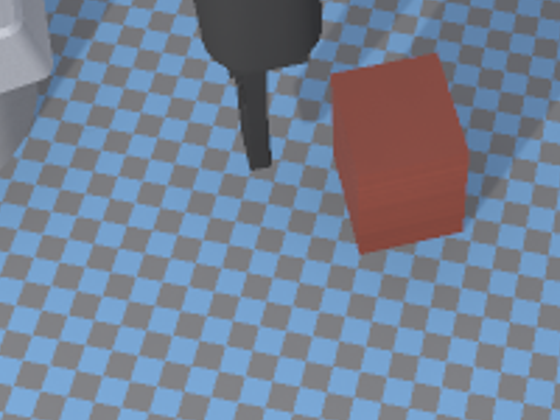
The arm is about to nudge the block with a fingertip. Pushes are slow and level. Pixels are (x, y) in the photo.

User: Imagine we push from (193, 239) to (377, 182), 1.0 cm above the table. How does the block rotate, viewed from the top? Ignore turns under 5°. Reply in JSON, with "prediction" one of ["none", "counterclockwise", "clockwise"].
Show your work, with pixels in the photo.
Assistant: In the photo, it goes mostly right.
The center of mass is at (398, 154). Projected to the push's height, it's at (397, 176).
The push's line passes through the center of mass.
Pushing right, through the center of mass, slides it with almost no turn.
Answer: {"prediction": "none"}
